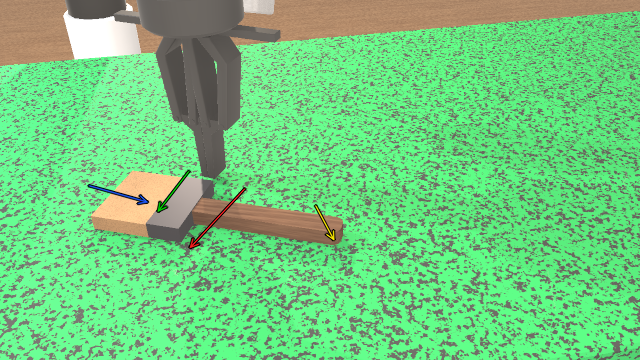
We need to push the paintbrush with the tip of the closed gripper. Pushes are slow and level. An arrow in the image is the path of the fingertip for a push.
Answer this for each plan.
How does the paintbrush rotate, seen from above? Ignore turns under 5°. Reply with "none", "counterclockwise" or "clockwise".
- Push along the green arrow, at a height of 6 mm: counterclockwise
